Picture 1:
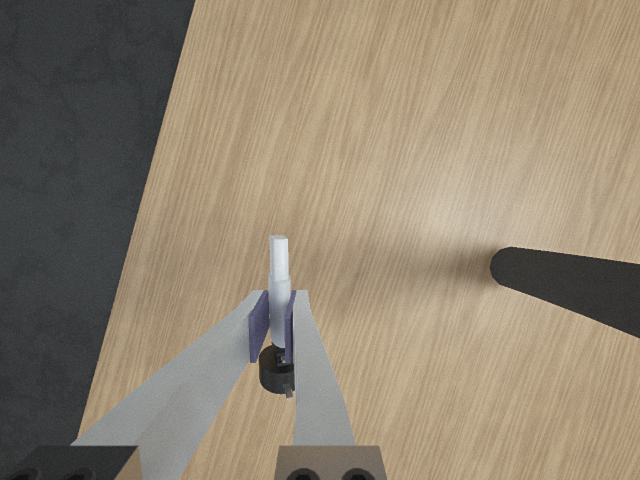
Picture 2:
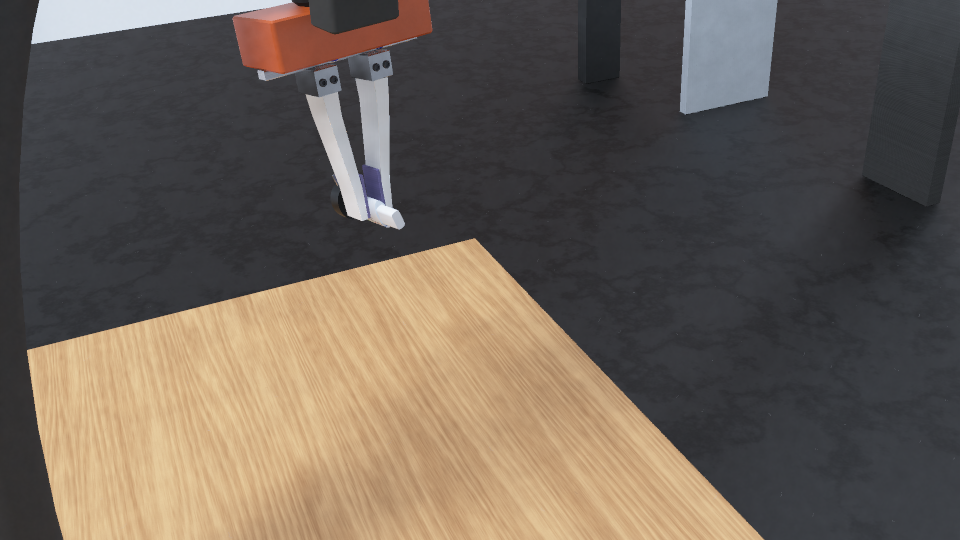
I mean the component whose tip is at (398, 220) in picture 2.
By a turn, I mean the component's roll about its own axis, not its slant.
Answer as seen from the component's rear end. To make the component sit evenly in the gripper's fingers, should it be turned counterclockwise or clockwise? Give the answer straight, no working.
Counterclockwise

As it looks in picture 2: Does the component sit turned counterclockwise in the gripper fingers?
Yes

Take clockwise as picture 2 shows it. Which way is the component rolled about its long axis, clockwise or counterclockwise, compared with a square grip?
Counterclockwise
